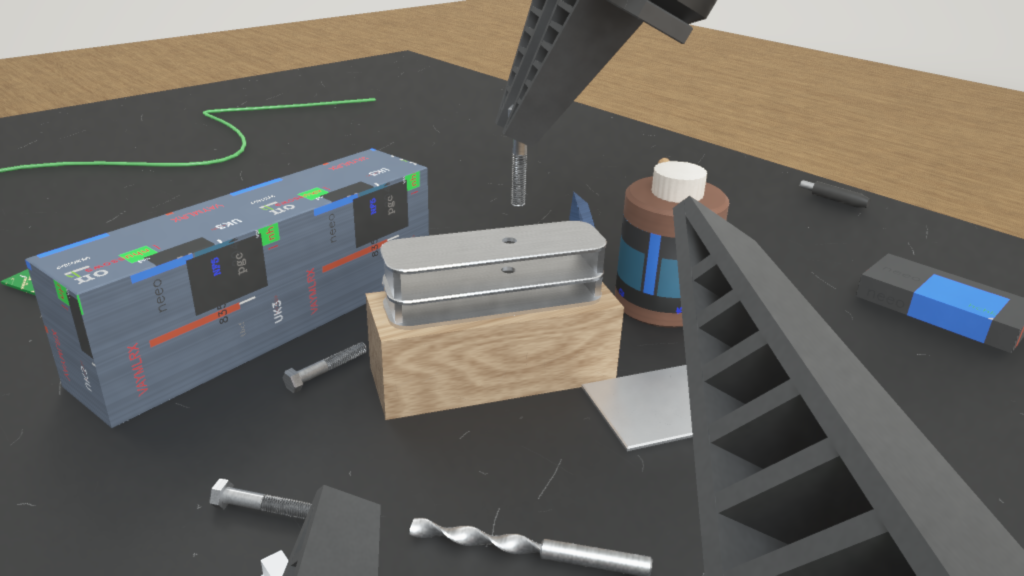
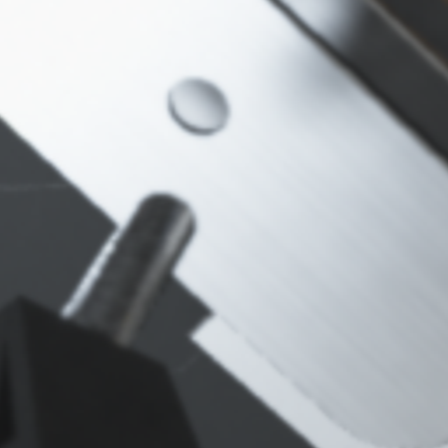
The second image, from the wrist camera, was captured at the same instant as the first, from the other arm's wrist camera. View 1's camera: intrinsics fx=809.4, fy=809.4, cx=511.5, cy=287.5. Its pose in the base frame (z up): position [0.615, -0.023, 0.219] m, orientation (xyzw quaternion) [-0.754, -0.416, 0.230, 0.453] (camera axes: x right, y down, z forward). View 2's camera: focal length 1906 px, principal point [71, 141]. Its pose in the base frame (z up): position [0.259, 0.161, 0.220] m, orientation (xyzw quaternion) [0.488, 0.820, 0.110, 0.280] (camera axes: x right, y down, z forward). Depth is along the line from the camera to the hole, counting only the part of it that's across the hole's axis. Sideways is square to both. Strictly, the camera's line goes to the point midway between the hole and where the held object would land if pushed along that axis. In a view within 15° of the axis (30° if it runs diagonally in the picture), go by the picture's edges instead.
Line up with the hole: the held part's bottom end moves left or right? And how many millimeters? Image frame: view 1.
3 mm left
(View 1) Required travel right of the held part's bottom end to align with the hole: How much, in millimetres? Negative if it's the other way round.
-3
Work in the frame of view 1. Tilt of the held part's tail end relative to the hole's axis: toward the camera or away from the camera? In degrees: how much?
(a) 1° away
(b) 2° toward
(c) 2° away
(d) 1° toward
c
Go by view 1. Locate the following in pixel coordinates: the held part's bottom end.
[518, 203]
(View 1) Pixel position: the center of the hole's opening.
[509, 240]
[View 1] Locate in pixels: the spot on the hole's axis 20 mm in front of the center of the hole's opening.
[510, 197]
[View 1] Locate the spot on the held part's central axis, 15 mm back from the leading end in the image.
[519, 169]
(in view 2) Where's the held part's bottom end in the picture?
[166, 218]
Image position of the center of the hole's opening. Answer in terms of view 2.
[198, 106]
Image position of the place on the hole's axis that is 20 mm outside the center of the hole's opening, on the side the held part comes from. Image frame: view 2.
[128, 208]
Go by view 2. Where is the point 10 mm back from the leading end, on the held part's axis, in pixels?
[131, 275]
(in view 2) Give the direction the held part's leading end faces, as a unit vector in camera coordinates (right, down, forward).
[0.33, -0.44, 0.84]
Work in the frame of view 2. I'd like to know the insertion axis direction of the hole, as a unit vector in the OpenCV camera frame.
[0.35, -0.45, 0.82]
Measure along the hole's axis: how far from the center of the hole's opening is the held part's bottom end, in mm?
17 mm
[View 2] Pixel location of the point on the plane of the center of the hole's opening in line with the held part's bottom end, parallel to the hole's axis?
[221, 132]
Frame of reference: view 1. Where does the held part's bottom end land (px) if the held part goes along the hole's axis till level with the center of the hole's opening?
[516, 239]
